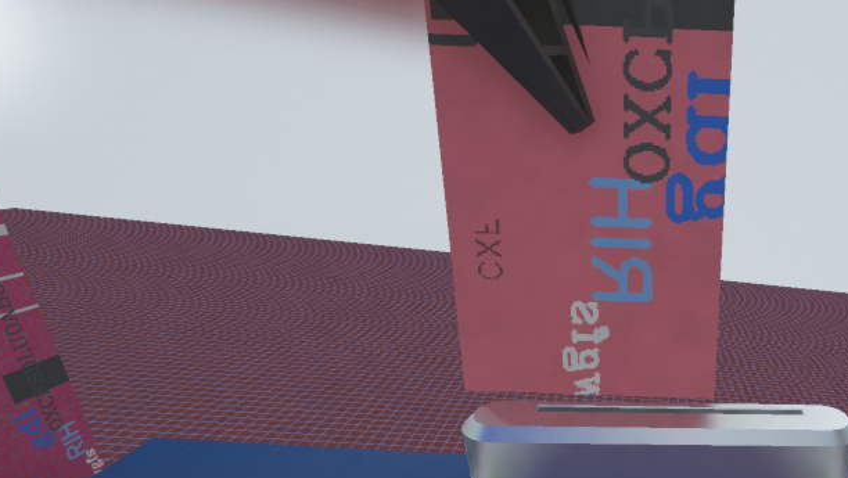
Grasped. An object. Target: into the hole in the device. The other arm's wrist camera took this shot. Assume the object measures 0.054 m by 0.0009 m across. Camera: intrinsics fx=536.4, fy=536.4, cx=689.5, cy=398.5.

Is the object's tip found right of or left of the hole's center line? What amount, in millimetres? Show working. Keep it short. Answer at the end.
Tip at [590, 394], hole at [671, 409]
Gap along the axis ≈ 0.2 mm
Pushed straight in, it lands at [590, 395]
Its miss has a component of 81.4 px left
Scale that way ≈ 4.71 px/mm
Offset = 81.4 / 4.71 = 17.3 mm
Answer: left, 17.3 mm
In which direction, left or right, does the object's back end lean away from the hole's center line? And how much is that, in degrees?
right, 1°
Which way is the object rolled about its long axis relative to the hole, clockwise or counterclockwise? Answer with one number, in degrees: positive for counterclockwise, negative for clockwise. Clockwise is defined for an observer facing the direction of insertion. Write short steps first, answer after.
Across its tip, its midline runs from [472, 390] to [707, 398]
Matched to the hole, that would run from [470, 392] to [707, 396]
So it's rolled about 2° clockwise
Answer: -2
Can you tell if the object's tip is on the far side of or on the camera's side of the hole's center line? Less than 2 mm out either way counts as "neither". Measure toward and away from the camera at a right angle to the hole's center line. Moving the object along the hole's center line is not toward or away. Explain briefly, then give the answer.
Tip at [590, 394], hole at [671, 409]
Gap along the axis ≈ 0.2 mm
Pushed straight in, it lands at [590, 395]
Its miss has a component of 16.0 px away from the camera
Scale that way ≈ 2.16 px/mm
Offset = 16.0 / 2.16 = 7.4 mm
Answer: far side
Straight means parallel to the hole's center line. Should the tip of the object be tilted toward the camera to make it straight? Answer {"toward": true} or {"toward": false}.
{"toward": false}
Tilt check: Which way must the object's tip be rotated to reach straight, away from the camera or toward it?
The tip must be rotated 8° away from the camera.
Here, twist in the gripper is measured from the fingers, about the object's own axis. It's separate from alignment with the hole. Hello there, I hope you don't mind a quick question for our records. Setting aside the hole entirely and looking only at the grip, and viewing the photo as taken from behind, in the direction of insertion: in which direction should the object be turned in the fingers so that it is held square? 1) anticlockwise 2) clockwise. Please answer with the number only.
2
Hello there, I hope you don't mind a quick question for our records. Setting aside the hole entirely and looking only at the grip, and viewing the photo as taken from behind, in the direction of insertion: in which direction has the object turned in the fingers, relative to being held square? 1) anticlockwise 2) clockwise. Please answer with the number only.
1
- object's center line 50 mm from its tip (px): [583, 141]
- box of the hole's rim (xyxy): [537, 405, 803, 414]
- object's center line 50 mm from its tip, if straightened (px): [576, 139]
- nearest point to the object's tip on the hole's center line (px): [672, 408]
